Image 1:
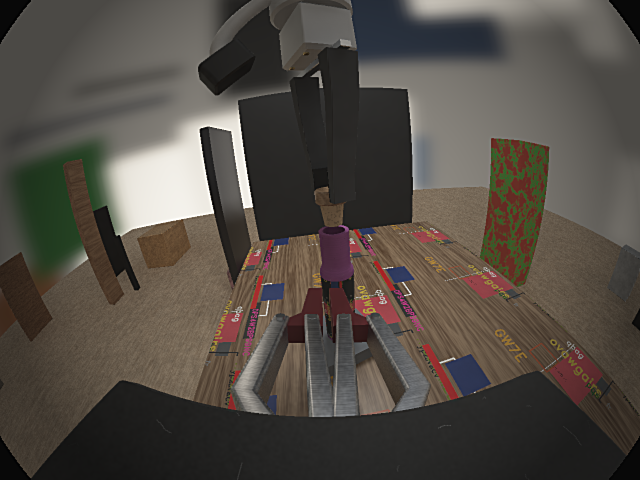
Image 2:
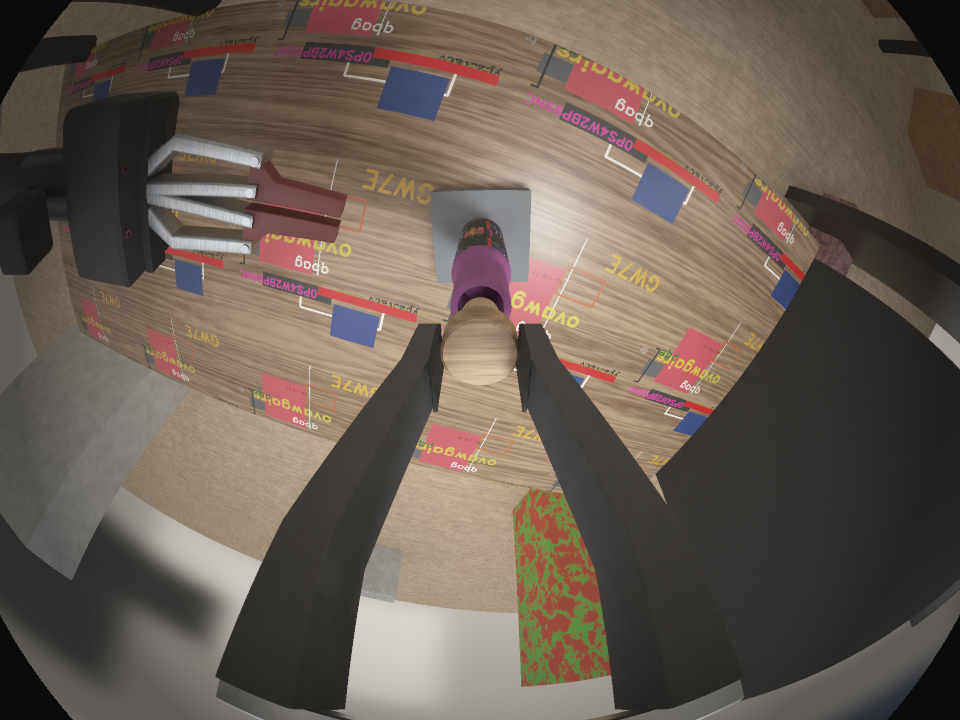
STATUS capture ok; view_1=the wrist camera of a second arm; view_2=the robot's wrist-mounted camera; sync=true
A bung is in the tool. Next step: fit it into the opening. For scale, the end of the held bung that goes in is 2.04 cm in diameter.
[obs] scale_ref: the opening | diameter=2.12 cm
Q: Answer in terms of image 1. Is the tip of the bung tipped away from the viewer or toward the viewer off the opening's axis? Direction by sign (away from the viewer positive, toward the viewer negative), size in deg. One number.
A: 0
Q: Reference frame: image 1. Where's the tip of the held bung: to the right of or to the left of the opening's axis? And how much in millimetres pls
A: 0 mm
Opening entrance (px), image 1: [333, 230]
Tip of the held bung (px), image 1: [333, 223]
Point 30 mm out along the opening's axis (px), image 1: [330, 198]
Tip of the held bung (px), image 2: [480, 314]
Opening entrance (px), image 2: [481, 307]
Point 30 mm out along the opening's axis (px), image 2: [480, 342]
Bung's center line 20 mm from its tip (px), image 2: [480, 337]
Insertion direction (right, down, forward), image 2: [0.01, -0.57, 0.82]
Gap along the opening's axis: 6 mm
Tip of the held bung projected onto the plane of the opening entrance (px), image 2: [480, 308]
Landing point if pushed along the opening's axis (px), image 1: [334, 230]
